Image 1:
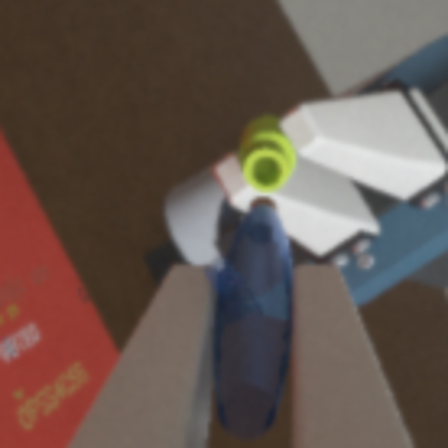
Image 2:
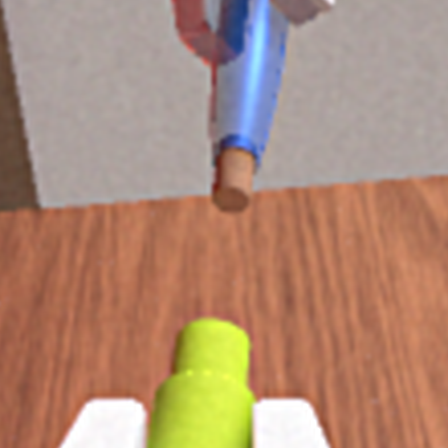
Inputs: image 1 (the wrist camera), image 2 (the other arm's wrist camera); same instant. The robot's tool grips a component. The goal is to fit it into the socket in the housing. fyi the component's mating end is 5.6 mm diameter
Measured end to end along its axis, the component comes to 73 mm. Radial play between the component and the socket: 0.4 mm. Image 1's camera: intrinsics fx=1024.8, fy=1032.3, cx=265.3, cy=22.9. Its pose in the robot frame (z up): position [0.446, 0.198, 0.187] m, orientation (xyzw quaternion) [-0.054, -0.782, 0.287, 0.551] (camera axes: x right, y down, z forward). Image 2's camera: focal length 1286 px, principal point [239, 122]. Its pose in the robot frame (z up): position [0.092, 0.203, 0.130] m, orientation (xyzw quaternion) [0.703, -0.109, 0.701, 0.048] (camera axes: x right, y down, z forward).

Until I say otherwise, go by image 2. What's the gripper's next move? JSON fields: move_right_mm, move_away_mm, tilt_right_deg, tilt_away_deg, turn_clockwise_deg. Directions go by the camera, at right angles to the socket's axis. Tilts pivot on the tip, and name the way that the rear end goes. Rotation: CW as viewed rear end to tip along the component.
{"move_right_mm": 0.0, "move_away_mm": 0.0, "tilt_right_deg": 0, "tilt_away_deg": 0, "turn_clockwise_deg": 0}
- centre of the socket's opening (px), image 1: [266, 171]
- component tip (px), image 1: [262, 209]
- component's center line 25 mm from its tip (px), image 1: [258, 259]
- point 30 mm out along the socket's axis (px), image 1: [262, 218]
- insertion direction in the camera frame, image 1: [0.02, -0.14, 0.99]
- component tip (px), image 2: [230, 200]
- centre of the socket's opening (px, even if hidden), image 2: [212, 343]
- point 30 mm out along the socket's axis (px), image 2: [233, 175]
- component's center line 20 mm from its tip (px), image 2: [242, 105]
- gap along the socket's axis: 25.0 mm
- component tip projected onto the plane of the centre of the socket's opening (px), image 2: [212, 343]
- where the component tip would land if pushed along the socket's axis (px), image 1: [266, 171]
